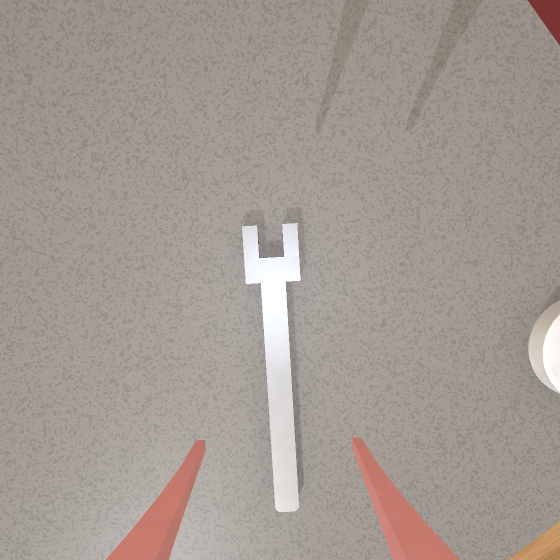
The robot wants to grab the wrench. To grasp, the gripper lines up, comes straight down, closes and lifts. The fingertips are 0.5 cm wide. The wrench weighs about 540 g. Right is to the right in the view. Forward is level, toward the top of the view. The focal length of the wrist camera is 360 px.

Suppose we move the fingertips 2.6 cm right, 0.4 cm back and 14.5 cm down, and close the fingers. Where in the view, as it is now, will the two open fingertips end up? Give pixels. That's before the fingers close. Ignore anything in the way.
(270, 358) and (346, 357)

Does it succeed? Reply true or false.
false

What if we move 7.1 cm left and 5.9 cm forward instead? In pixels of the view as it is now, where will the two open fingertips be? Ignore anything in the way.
(37, 312) and (189, 310)

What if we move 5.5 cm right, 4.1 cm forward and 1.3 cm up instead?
(335, 362) and (496, 360)

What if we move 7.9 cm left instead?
(26, 445) and (173, 443)

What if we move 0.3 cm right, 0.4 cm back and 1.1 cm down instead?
(216, 439) and (353, 437)
